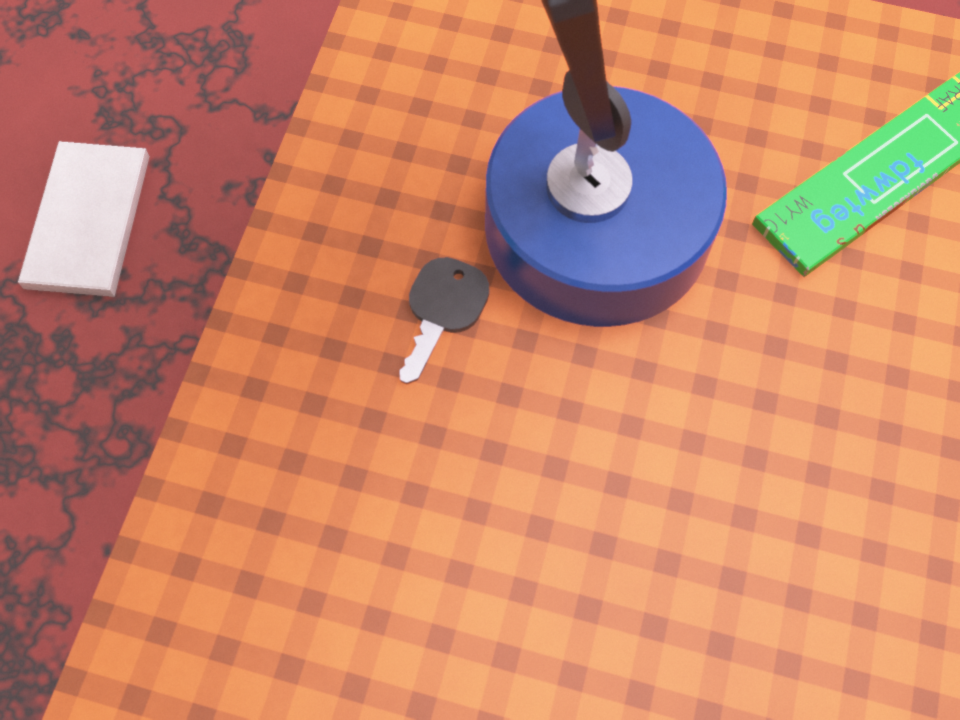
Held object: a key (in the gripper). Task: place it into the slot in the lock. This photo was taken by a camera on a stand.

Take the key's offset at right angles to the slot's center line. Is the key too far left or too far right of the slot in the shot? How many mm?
Left, 2 mm

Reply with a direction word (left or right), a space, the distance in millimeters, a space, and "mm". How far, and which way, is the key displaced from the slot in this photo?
left 2 mm

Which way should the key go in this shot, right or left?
It should go right.

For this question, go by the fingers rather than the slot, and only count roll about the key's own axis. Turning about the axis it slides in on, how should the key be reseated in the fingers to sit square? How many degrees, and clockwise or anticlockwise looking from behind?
31 degrees clockwise

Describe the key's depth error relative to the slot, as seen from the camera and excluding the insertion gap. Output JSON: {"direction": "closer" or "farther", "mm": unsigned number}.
{"direction": "farther", "mm": 1}

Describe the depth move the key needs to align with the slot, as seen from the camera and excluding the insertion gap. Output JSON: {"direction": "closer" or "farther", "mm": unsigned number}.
{"direction": "closer", "mm": 1}

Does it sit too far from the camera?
Yes.
